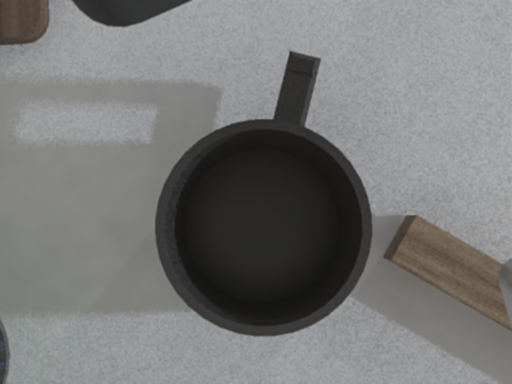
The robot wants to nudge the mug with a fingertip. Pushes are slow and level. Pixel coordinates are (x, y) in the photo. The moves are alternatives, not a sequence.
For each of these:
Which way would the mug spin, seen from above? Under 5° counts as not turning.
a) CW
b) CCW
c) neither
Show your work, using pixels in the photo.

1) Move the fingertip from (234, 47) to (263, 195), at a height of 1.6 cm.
Center of mass: (265, 211)
The line of the push goes through the center of mass.
That leaves almost no lever to turn it.
Answer: c

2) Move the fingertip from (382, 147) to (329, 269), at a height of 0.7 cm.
Center of mass: (265, 211)
Looking along the push, its line passes 3.6 cm left of the center of mass.
Pushing on the left turns it clockwise.
Answer: a
